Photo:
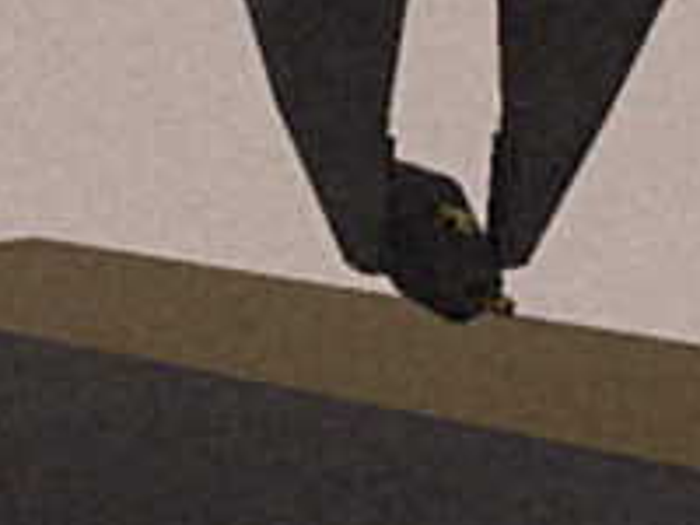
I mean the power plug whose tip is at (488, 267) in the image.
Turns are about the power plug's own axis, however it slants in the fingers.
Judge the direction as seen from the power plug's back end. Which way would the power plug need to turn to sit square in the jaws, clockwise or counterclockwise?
counterclockwise
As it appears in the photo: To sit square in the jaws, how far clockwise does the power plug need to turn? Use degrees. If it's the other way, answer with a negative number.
29
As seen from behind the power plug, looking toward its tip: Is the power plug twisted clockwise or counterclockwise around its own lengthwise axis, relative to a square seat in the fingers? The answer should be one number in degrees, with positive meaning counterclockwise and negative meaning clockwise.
-29
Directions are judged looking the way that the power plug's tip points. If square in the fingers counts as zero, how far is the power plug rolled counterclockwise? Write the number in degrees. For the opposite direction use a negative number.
-29
